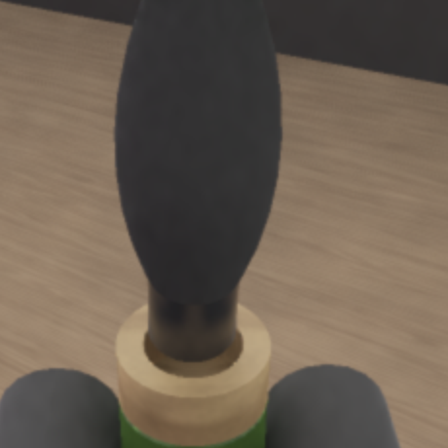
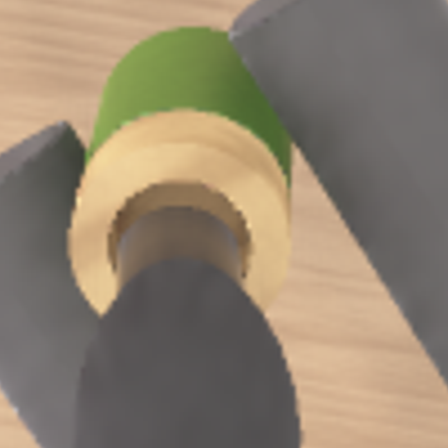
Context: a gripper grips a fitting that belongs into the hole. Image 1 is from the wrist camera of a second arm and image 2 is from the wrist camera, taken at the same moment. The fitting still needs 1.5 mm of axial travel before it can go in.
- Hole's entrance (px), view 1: (193, 342)
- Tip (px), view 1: (191, 331)
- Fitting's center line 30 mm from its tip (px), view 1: (201, 32)
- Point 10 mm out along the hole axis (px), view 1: (193, 253)
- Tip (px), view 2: (178, 258)
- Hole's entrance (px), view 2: (179, 247)
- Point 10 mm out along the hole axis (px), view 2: (171, 312)
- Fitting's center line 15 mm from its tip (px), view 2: (184, 380)
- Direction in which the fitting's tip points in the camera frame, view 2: [-0.06, -0.52, 0.86]
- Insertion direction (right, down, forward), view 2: [0.02, -0.45, 0.89]
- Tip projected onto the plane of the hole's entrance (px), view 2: (179, 249)
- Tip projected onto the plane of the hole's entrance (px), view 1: (191, 343)
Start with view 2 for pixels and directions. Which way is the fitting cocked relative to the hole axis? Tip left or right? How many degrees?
Left, 5°
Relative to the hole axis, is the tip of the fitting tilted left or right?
Left
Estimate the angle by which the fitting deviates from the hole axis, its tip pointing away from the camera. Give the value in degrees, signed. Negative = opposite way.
-4
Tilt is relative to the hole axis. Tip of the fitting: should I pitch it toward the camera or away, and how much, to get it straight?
Away, 4°
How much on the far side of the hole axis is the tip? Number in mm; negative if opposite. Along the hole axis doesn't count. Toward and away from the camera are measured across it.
0.2
